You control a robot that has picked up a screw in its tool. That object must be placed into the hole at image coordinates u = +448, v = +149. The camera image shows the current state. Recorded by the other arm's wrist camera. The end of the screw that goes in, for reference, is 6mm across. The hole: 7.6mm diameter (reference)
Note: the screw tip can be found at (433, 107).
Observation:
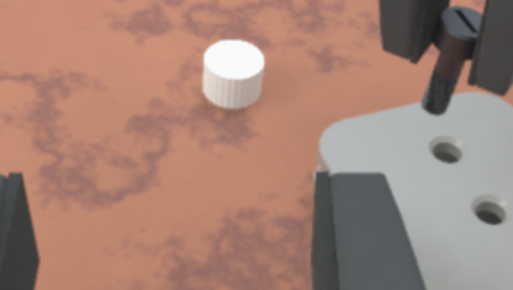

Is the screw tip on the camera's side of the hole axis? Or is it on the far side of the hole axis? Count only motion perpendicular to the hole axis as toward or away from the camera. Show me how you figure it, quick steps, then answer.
Tip at (433, 107), hole at (448, 149)
Gap along the axis ≈ 30.2 mm
Pushed straight in, it lands at (408, 199)
Its miss has a component of 58.9 px towards the camera
Scale that way ≈ 2.81 px/mm
Offset = 58.9 / 2.81 = 21.0 mm
=> camera's side

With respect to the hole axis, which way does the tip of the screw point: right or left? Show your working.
Tip at (433, 107)
20 mm back along its center line: (460, 35)
If it were straight, that would be at (452, 35)
The difference has a component of 7.5 px right
At about 4.87 px/mm, that's 7.5 / 4.87 = 1.5 mm
Its top leans asin(1.5 / 20) = 4° that way, so its tip points left
=> left

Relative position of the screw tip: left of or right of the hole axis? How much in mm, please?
left, 5.9 mm

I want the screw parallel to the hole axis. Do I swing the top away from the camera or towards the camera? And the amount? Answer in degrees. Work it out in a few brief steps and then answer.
If it were straight, the screw would be seen about 49° from end-on
It's seen about 52° from end-on
Its top leans 52 - 49 = 3° away from the camera, so its tip points towards the camera
=> towards, 3 degrees
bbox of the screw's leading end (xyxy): [420, 98, 446, 116]
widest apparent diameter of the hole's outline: 30 px
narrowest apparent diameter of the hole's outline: 20 px
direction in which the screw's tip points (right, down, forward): [-0.16, 0.69, 0.71]
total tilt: 5 degrees
